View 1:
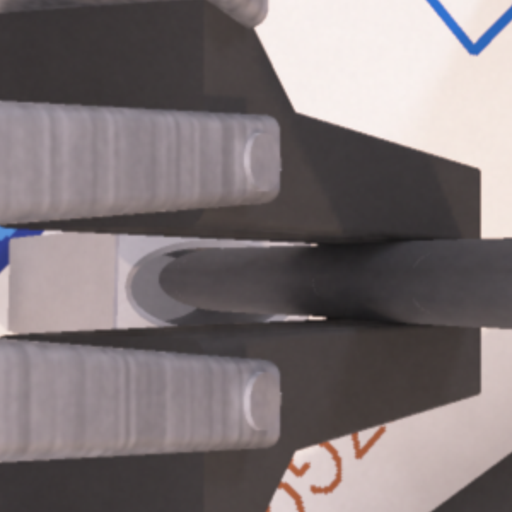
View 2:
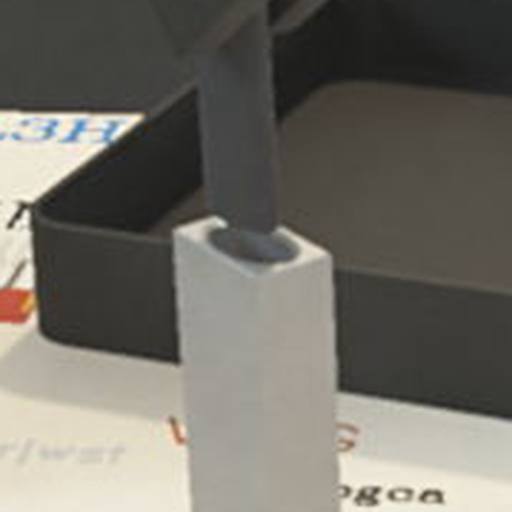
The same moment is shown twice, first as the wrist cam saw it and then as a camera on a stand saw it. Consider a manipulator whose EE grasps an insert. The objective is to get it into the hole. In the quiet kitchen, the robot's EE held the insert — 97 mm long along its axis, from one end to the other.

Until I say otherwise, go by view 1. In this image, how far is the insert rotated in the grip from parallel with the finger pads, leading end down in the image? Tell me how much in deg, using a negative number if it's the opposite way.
0

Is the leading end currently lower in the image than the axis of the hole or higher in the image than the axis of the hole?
higher

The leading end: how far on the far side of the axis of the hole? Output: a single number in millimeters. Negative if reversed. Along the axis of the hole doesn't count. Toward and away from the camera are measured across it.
+0.4

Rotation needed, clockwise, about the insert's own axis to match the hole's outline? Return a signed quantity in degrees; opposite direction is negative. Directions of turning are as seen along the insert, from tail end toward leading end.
+1

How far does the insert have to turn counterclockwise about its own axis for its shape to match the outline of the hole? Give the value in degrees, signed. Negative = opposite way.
-1

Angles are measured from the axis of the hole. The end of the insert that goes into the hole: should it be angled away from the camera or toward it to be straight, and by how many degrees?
Away from the camera, 2°

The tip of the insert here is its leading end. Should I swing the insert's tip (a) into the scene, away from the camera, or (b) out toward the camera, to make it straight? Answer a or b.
a
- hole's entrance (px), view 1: (216, 288)
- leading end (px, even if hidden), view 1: (229, 279)
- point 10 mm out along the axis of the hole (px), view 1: (241, 288)
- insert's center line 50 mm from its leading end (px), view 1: (399, 281)
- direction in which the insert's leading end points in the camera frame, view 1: [-0.56, -0.01, 0.83]
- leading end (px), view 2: (243, 219)
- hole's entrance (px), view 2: (251, 241)
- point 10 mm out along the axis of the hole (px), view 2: (248, 189)
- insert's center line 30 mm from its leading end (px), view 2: (232, 59)
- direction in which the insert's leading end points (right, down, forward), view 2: [0.06, 0.95, 0.30]
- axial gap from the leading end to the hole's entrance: 4.4 mm
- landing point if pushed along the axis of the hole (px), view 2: (244, 242)
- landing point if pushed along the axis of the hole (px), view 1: (218, 279)

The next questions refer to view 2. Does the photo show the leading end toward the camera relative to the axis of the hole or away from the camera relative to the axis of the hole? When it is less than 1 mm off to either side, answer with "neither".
neither

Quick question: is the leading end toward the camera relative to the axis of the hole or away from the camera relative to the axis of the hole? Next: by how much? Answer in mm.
toward, 0.4 mm
